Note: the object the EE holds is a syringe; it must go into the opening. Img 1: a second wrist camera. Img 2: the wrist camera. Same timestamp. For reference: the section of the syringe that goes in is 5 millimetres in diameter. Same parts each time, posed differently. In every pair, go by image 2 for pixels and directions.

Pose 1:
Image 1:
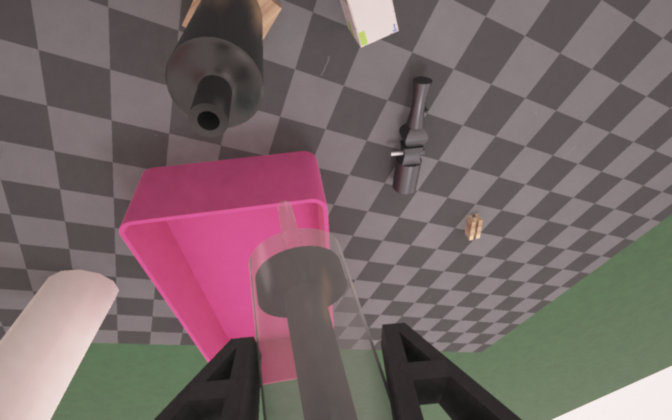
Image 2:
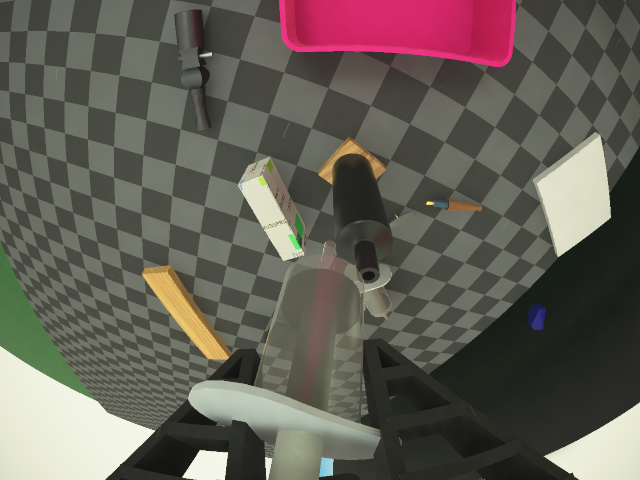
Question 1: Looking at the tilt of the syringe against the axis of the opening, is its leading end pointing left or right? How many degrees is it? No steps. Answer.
right, 5°

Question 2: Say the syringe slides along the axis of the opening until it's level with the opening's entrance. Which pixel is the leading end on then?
(330, 229)

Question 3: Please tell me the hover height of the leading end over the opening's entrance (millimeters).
9.1 mm

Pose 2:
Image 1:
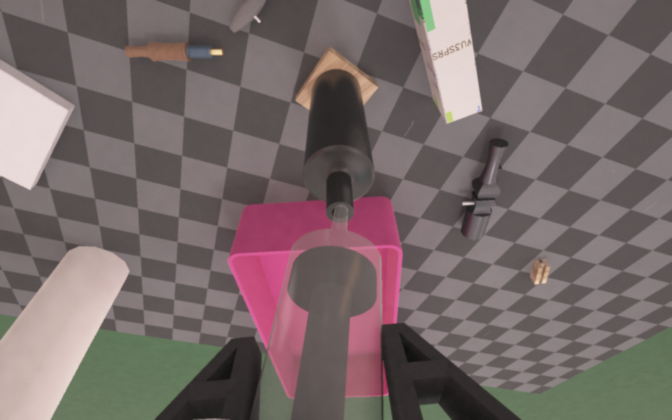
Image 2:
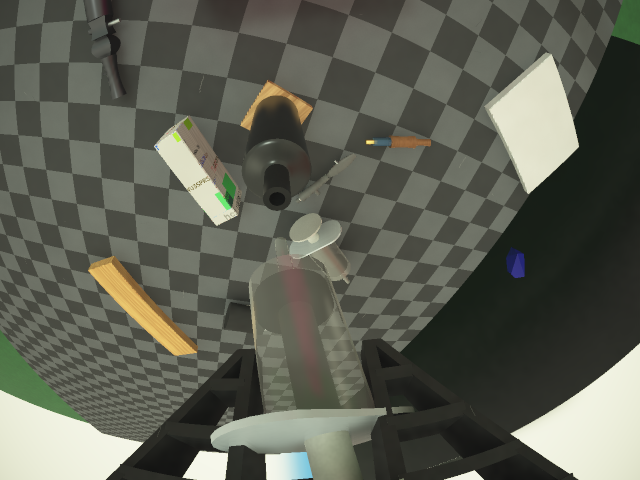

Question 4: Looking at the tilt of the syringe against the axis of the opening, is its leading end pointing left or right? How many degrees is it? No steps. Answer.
left, 6°

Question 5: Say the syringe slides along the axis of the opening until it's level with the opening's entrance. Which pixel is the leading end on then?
(279, 223)

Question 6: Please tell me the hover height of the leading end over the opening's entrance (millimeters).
10.2 mm

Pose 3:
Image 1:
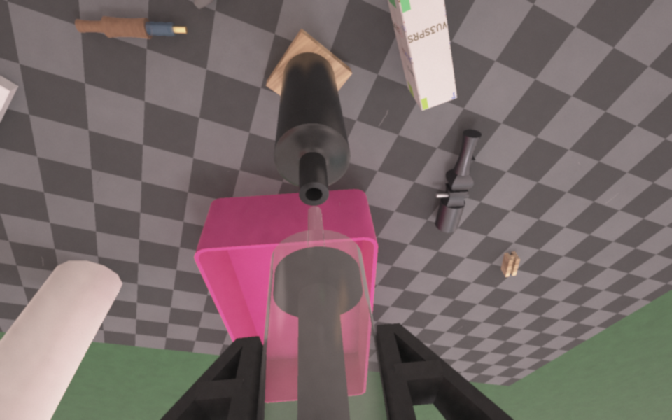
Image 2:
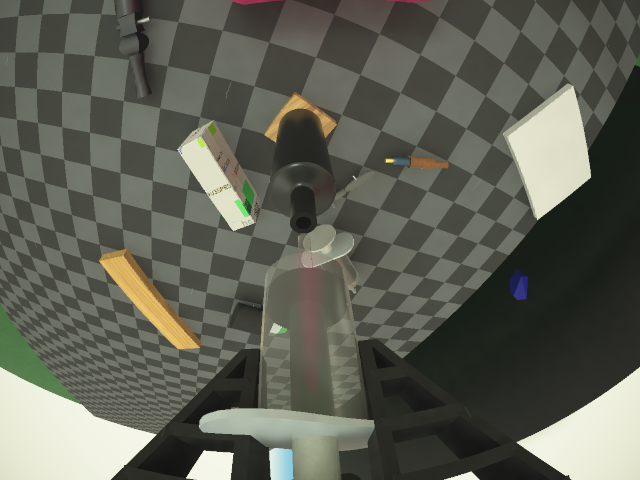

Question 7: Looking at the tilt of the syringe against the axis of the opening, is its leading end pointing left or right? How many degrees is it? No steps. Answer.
0°

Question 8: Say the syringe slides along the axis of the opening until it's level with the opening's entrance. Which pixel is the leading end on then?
(303, 223)

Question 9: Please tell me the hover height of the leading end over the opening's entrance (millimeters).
8.2 mm
